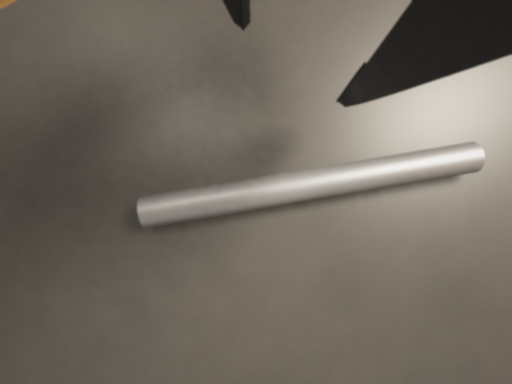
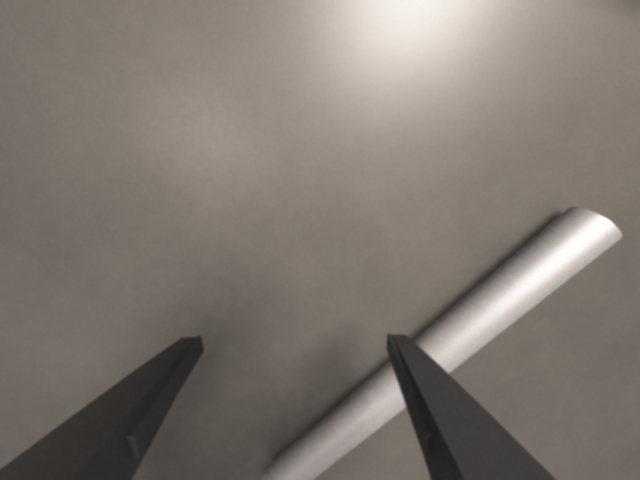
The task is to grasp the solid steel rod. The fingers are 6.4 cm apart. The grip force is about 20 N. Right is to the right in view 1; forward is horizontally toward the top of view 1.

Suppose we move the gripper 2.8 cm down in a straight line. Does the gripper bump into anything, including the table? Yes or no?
No
